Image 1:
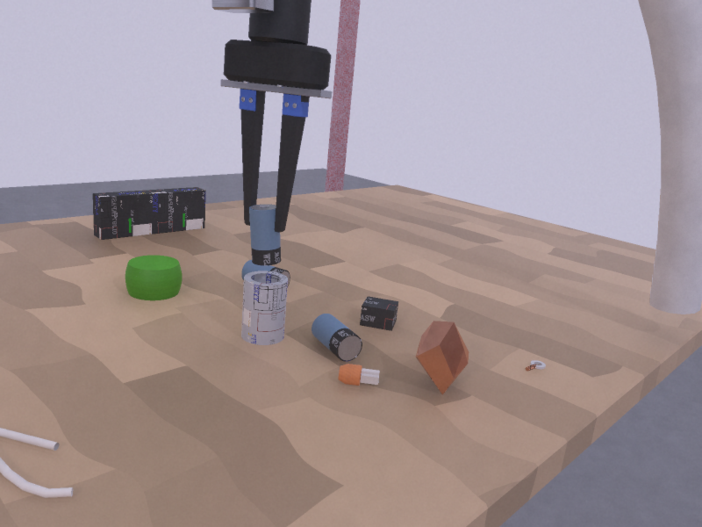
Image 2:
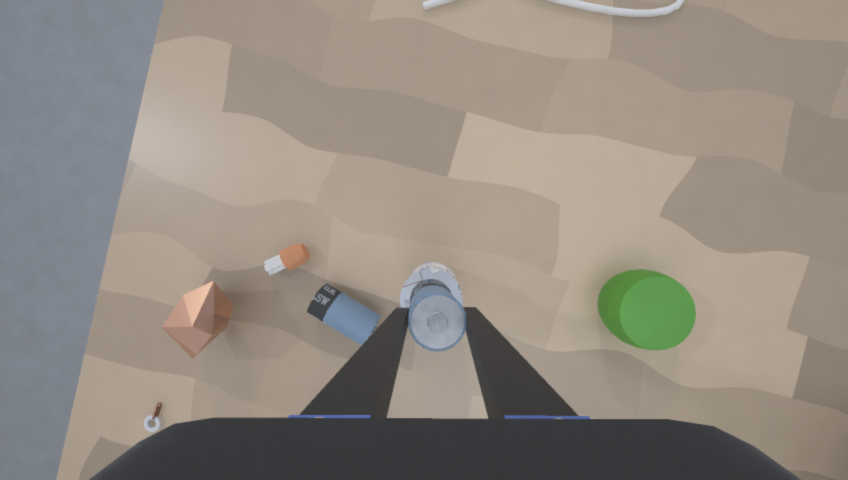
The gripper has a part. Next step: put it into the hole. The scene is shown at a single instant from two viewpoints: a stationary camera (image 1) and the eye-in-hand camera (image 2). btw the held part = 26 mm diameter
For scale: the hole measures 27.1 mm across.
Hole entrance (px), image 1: [266, 278]
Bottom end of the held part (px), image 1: [266, 261]
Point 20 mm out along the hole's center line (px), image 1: [267, 257]
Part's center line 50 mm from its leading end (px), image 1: [264, 207]
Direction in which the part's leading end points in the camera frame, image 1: [0.00, 0.95, 0.31]
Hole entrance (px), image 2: [431, 300]
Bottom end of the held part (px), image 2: [431, 305]
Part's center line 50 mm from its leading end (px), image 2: [437, 321]
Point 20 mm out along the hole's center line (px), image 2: [430, 306]
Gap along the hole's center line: 15.7 mm
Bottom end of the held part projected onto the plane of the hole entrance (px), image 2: [431, 300]
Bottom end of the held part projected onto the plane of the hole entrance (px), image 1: [265, 277]
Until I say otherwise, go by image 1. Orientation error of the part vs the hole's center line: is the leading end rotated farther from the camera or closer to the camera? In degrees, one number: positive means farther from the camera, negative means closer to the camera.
0.0
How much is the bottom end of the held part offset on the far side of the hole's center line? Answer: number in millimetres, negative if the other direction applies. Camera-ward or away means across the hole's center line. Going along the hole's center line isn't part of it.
0.3
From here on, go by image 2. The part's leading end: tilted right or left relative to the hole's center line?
Left
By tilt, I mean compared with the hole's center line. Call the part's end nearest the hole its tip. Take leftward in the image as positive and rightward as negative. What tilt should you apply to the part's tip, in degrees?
-4.4°
